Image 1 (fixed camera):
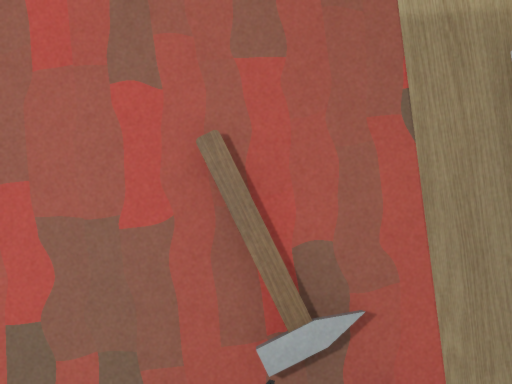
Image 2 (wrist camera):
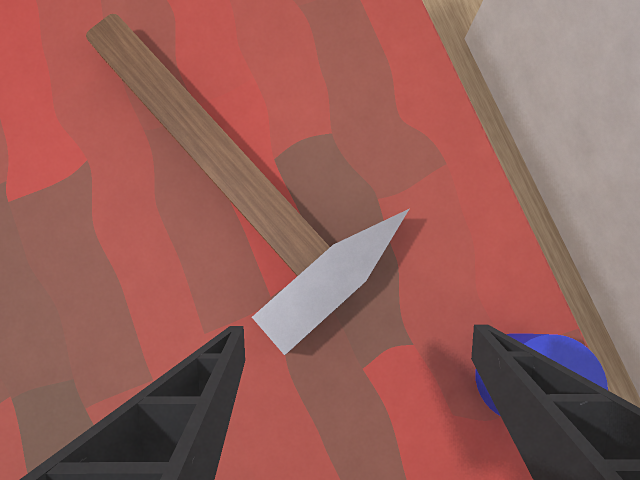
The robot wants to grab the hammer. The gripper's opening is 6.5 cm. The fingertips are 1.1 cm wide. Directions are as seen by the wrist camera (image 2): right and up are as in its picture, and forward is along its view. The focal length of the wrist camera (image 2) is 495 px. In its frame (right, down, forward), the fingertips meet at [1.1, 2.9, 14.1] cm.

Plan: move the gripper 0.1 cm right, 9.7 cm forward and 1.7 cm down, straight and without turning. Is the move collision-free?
Yes

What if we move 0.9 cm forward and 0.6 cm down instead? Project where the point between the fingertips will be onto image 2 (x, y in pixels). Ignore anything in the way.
[356, 354]

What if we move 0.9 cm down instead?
[358, 374]
